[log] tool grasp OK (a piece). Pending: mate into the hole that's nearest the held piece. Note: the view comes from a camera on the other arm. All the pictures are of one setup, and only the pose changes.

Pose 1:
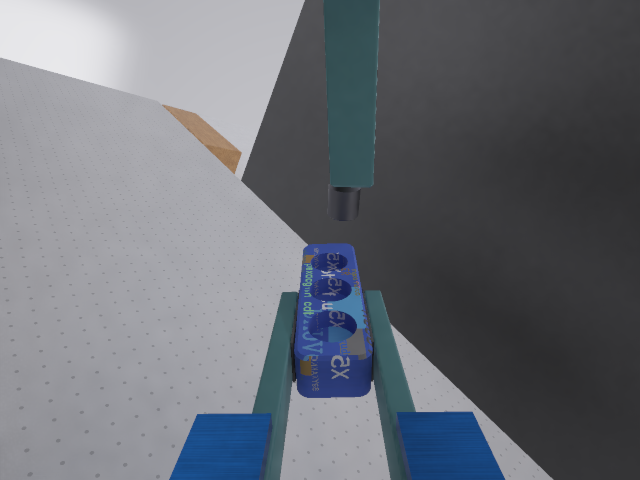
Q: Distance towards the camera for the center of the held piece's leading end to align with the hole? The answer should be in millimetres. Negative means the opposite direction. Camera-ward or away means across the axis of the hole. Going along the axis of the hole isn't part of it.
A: -0.6
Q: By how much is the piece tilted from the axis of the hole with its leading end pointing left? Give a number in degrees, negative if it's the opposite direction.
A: 4

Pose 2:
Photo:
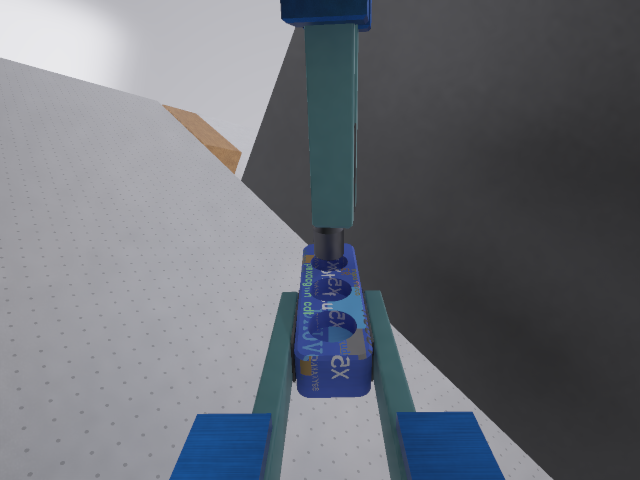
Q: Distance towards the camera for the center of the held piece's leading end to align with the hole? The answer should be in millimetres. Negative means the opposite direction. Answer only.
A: 0.0
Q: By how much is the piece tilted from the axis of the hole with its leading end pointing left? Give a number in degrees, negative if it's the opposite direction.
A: 0

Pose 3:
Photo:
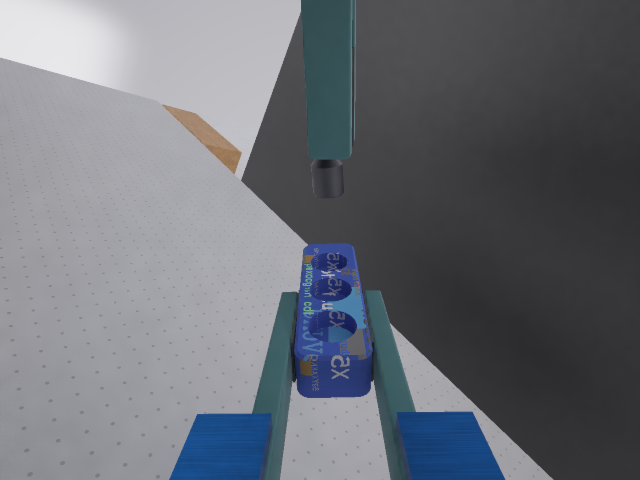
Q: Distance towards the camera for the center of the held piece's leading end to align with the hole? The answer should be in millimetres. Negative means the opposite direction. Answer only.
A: 4.7
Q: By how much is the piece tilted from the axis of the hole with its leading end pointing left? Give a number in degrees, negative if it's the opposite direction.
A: -3

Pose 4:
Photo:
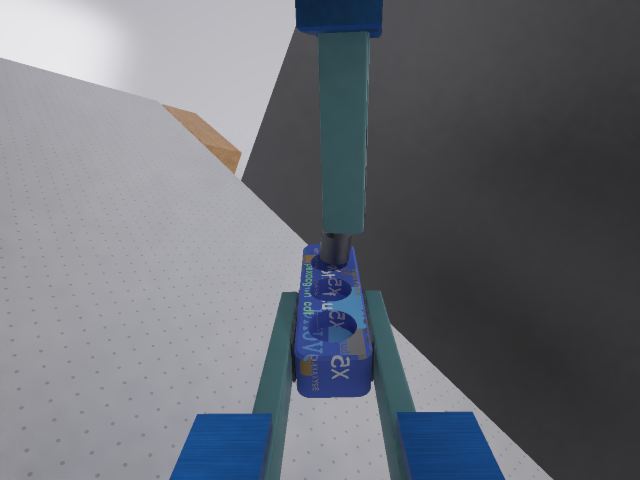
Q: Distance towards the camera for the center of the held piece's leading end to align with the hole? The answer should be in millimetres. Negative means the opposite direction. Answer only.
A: -0.3
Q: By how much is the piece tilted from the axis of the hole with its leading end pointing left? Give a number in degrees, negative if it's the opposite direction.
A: 6

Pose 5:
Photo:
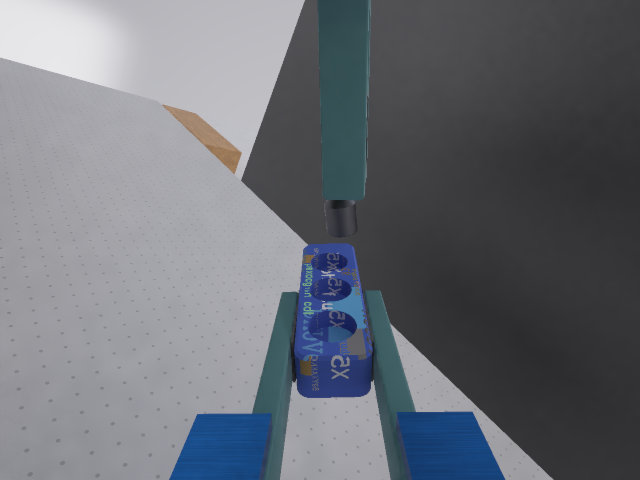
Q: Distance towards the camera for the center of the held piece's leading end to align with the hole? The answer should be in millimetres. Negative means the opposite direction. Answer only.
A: -0.5
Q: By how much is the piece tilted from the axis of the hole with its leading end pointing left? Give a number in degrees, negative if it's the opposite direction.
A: -5

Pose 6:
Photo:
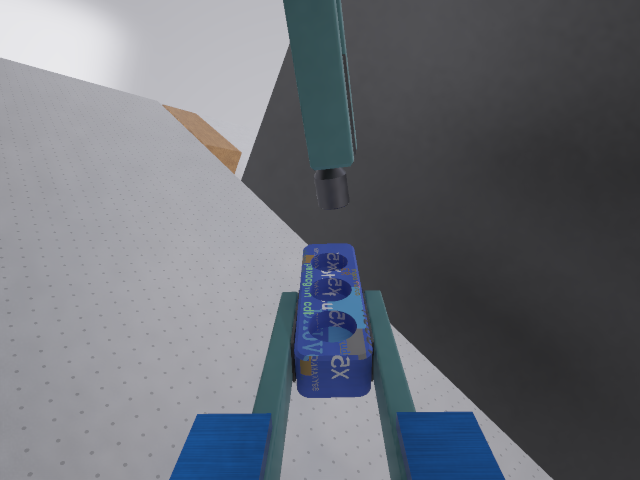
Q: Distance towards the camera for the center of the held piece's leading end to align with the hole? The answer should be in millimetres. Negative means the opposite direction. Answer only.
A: -0.5
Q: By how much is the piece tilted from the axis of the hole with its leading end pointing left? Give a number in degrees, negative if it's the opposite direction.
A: -7

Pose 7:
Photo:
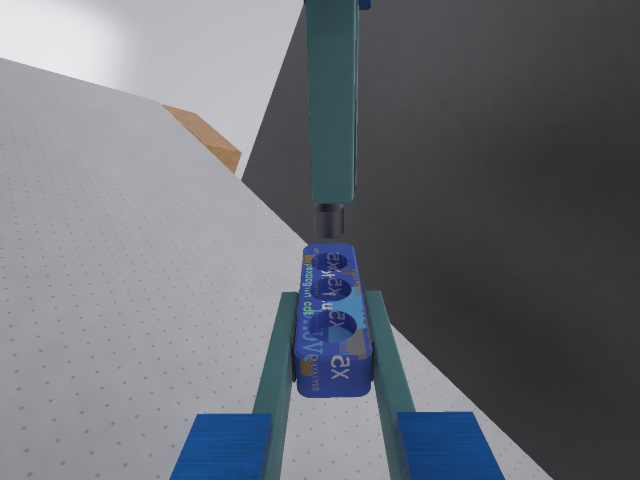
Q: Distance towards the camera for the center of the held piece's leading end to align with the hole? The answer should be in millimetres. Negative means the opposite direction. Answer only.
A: 4.4
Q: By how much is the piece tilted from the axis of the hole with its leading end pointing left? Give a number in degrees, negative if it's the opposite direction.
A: 0

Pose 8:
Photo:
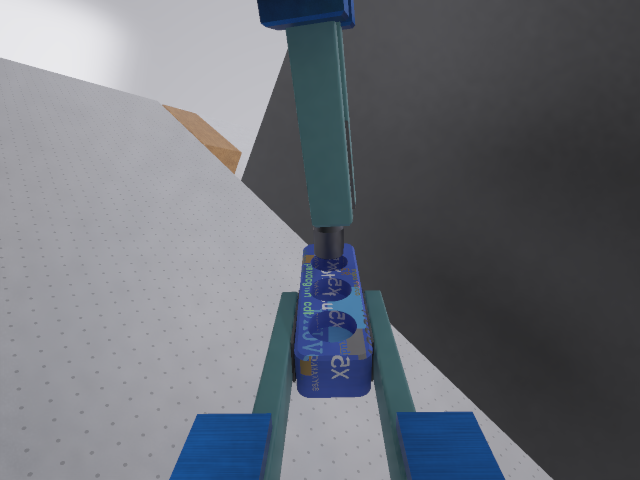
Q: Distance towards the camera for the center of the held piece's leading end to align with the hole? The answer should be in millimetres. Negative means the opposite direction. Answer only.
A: 0.0
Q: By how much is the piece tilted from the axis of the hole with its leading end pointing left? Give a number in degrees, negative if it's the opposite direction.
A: 0
